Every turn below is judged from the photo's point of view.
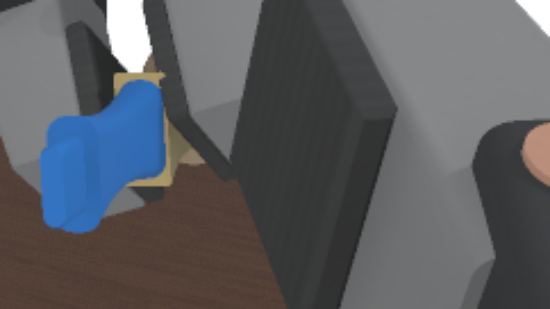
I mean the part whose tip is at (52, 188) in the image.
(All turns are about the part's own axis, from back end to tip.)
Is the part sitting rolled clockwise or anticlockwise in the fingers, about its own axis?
Clockwise
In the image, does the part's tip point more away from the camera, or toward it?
Toward
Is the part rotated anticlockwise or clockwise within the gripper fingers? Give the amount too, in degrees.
16.4 deg clockwise
